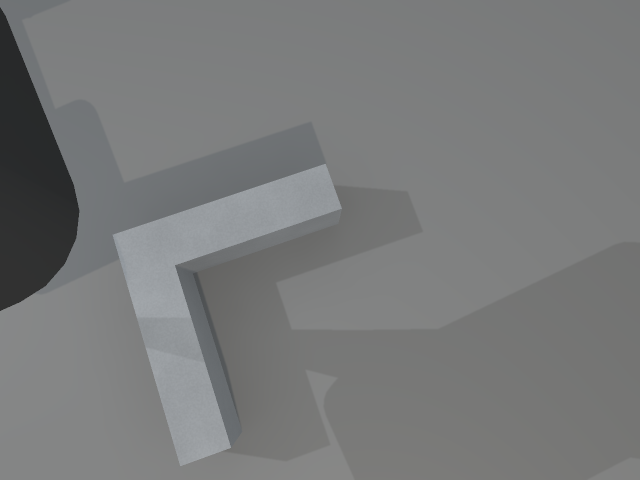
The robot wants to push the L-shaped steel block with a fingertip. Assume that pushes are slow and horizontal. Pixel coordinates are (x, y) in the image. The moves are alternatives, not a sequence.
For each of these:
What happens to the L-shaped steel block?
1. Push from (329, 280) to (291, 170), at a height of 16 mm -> It slides, and turns counterclockwise by about 25° (seen from above).
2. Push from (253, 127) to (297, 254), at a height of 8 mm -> It slides, and turns clockwise by about 25° (seen from above).
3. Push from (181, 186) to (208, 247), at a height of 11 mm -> It slides along with almost no turn.
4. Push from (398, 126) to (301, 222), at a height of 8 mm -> It slides along with almost no turn.
